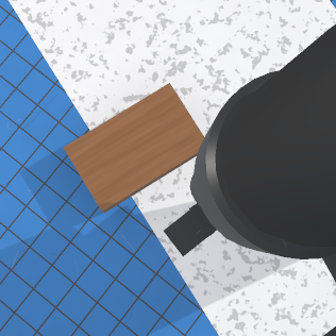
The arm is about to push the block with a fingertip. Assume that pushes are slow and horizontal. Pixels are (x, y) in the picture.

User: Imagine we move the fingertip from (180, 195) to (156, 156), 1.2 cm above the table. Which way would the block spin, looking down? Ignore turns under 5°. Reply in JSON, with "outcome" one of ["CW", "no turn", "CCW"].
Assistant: {"outcome": "CCW"}
